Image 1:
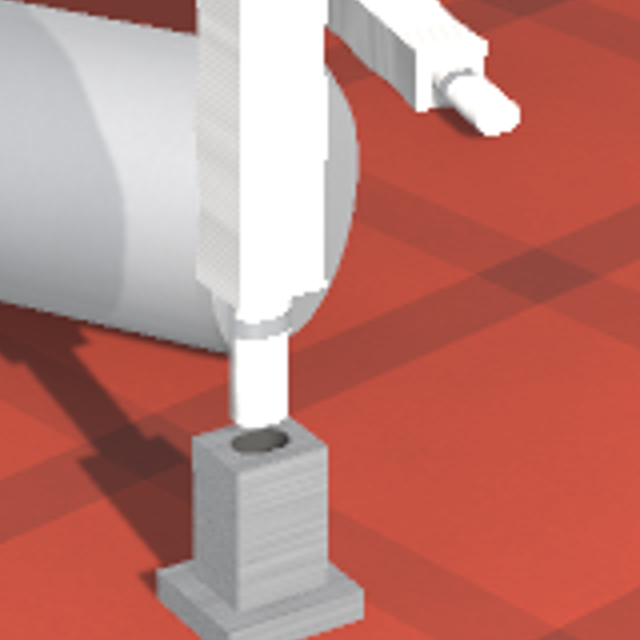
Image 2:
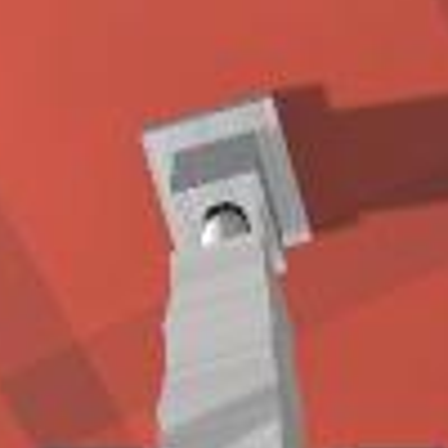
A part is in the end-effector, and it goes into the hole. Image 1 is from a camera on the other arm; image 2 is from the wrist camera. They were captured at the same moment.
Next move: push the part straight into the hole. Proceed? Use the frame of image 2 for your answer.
Yes. It's lined up and straight, so push it straight in.
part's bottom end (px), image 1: [259, 415]
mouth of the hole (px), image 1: [260, 441]
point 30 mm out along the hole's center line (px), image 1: [260, 58]
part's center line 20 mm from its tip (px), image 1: [260, 162]
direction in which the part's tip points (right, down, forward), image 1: [0.03, 0.88, 0.48]
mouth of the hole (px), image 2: [228, 233]
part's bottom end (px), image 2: [229, 241]
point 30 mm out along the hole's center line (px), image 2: [233, 400]
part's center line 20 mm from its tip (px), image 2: [233, 347]
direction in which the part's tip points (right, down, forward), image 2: [0.00, -0.30, 0.95]
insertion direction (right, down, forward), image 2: [0.00, -0.30, 0.95]
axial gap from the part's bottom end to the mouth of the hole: 2.1 mm
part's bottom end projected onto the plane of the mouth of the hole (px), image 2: [229, 232]
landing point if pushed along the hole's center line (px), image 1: [259, 441]
